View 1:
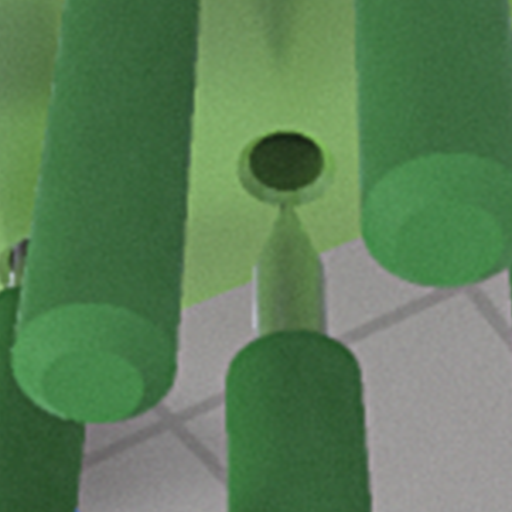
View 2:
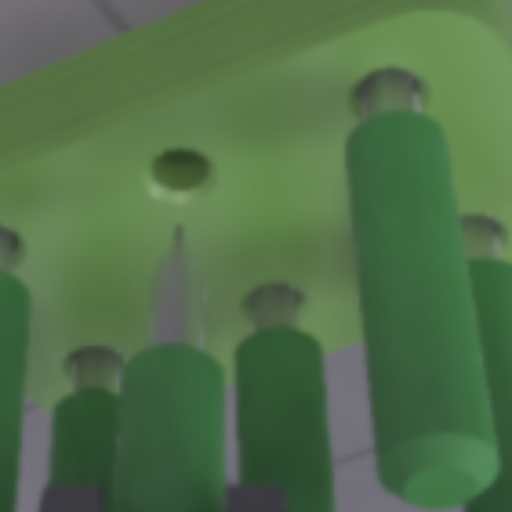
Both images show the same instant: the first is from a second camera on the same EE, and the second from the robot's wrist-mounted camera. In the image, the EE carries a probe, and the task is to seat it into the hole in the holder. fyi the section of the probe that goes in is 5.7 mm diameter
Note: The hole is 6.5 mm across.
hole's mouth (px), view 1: [286, 168]
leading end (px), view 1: [286, 205]
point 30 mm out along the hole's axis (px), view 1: [283, 414]
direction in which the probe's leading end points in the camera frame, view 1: [-0.03, -0.67, 0.74]
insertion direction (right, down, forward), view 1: [0.00, -0.66, 0.75]
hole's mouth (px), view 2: [179, 176]
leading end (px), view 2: [179, 227]
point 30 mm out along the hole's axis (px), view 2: [181, 391]
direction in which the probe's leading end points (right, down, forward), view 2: [0.03, -0.75, 0.66]
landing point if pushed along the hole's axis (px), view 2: [179, 184]
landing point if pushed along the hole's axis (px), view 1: [287, 157]
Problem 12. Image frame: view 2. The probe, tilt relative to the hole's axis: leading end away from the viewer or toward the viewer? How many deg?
0°
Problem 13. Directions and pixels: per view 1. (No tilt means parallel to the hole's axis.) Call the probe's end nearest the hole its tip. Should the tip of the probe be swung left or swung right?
It should be swung right.
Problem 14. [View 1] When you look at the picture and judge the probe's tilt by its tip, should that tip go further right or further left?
The tip should go further right.
